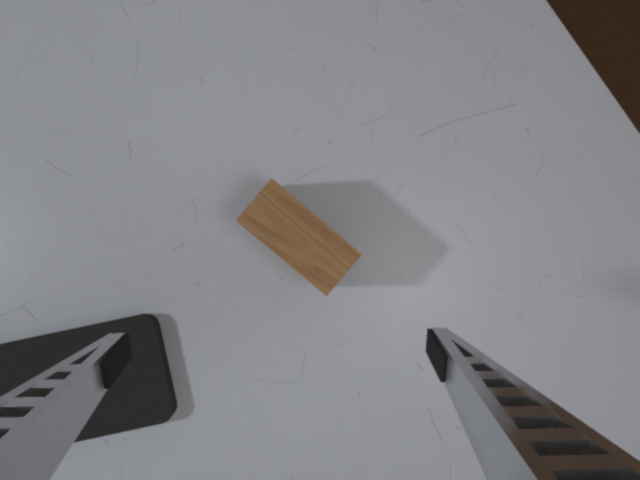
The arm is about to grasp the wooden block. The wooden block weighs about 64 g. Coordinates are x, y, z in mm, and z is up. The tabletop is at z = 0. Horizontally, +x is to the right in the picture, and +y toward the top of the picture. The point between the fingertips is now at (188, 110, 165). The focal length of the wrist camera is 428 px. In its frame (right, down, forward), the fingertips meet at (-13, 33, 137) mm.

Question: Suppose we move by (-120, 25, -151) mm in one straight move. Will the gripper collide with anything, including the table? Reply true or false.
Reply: false
